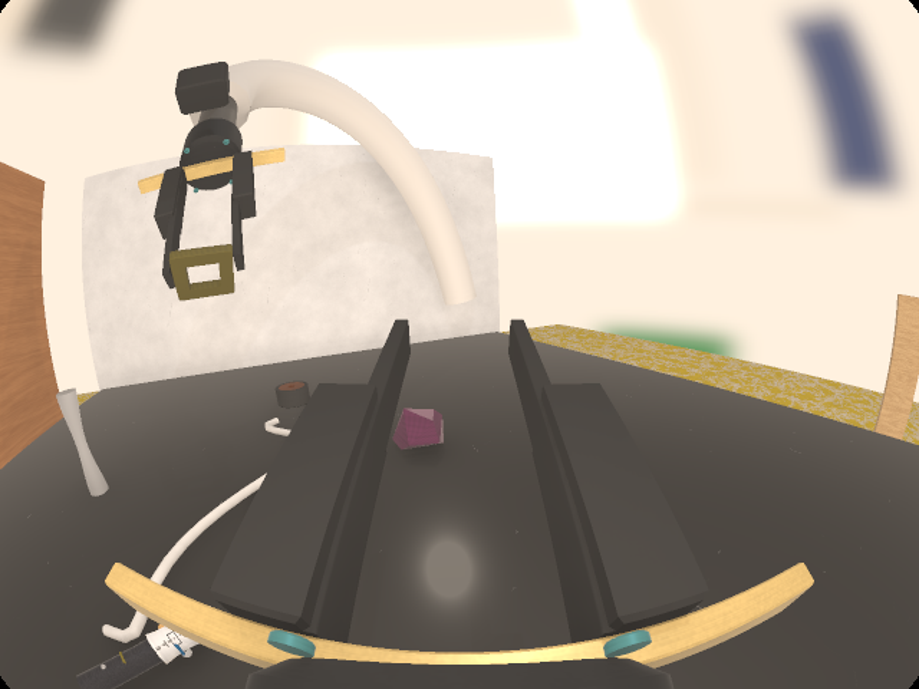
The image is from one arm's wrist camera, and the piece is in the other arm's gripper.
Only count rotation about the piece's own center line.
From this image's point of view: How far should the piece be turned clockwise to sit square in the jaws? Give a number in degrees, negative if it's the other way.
-10
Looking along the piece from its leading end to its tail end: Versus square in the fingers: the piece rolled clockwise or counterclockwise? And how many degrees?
10 degrees clockwise
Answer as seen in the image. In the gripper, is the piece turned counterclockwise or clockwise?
Clockwise
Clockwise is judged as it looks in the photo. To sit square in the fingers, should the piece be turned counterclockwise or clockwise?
Counterclockwise
